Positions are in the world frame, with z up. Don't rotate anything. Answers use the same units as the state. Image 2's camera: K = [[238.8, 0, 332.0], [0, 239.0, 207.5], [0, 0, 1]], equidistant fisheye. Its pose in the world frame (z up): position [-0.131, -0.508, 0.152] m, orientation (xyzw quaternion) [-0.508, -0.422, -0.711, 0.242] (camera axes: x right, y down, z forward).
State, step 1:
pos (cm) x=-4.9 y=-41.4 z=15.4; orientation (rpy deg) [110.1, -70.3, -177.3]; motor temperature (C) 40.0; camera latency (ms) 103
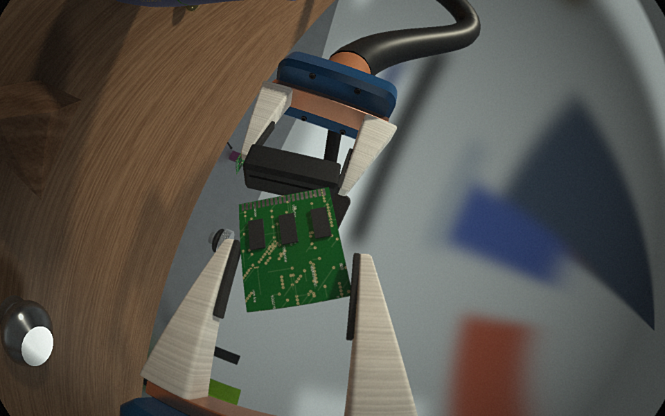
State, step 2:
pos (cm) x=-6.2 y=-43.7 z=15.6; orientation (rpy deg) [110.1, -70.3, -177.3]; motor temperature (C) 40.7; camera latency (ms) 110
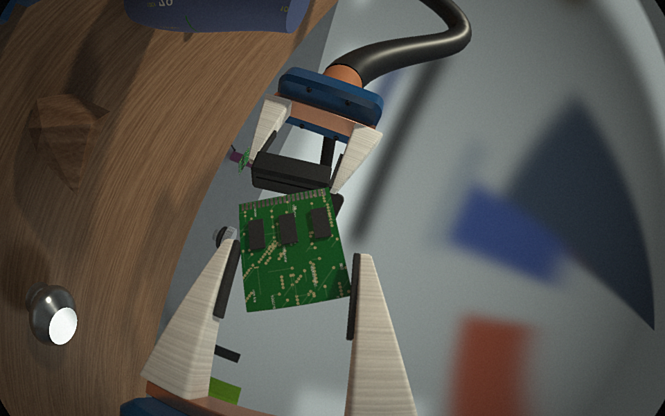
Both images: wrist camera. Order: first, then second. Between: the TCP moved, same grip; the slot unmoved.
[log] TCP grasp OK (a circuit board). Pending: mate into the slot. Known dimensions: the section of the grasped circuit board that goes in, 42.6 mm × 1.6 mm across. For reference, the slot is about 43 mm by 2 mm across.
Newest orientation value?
[110.1, -70.3, -177.3]
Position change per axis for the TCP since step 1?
x=-1.3 y=-2.3 z=0.2
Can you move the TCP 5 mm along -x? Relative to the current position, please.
x=-0.5 y=0.0 z=0.0
